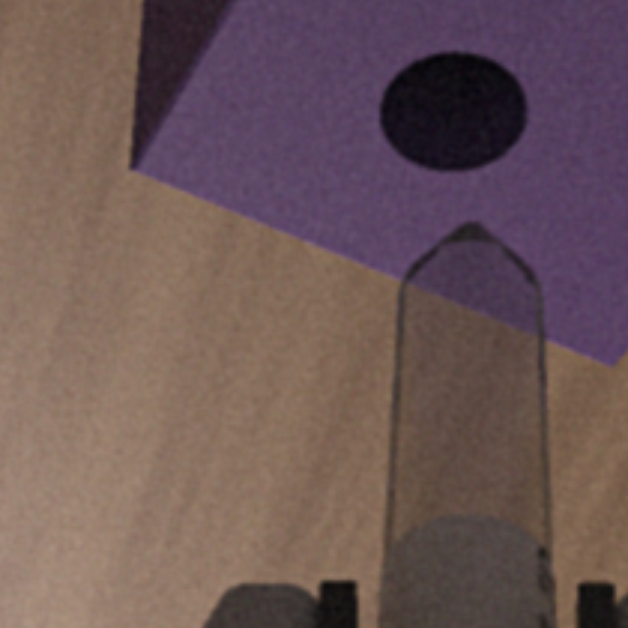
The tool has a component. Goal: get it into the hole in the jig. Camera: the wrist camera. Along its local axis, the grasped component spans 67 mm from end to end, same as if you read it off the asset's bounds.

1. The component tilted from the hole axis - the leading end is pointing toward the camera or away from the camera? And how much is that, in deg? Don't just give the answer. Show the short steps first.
If it were straight, the component would be seen about 41° from end-on
It's seen about 31° from end-on
Its back end leans 41 - 31 = 10° toward the camera, so its leading end points away from the camera
Answer: away, 10°

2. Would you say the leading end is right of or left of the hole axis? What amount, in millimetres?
right, 0.5 mm

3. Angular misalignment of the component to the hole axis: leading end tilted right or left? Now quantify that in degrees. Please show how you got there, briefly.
Leading end at (471, 236)
30 mm back along its center line: (468, 542)
If it were straight, that would be at (498, 614)
The difference has a component of 25.2 px left
At about 19.36 px/mm, that's 25.2 / 19.36 = 1.3 mm
Its back end leans asin(1.3 / 30) = 2° that way, so its leading end points right
Answer: right, 2°

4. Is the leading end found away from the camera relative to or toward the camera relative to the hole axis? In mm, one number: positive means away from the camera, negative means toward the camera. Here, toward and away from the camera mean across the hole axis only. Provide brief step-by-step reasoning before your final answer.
Leading end at (471, 236), hole at (453, 113)
Gap along the axis ≈ 8.3 mm
Pushed straight in, it lands at (464, 150)
Its miss has a component of 37.7 px away from the camera
Scale that way ≈ 12.66 px/mm
Offset = 37.7 / 12.66 = 3.0 mm
Answer: +3.0
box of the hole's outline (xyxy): [379, 52, 527, 172]
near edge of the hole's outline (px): (449, 51)
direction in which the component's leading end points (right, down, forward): [-0.02, -0.64, 0.77]
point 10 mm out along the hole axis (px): (461, 218)
